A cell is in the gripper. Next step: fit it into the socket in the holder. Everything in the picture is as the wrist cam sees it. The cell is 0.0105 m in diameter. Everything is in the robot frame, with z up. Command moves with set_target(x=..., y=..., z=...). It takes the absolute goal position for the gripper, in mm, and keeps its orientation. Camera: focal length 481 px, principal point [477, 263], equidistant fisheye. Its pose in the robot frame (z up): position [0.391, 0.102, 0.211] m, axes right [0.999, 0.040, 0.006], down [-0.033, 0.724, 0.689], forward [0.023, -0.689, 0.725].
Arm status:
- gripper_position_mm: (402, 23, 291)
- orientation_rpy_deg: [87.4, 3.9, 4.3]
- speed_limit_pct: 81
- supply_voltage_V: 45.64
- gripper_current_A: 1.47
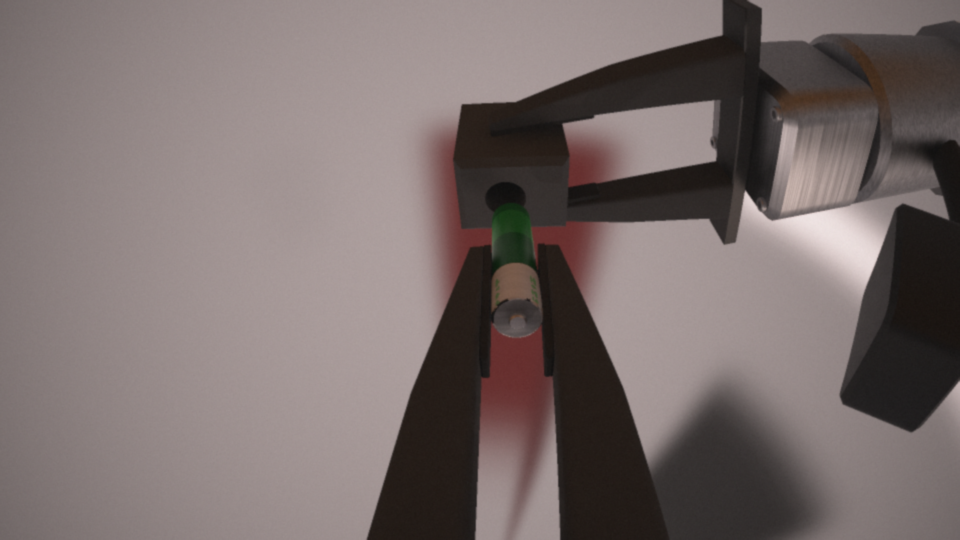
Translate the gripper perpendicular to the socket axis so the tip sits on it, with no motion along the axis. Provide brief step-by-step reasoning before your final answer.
Now at (402, 23, 291)
Move by (-1, 0, 0)
x: 402 - 1 = 401
y: 23 + 0 = 23
z: 291 + 0 = 291
Final answer: set_target(x=401, y=23, z=291)
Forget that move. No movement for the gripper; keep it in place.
set_target(x=402, y=23, z=291)
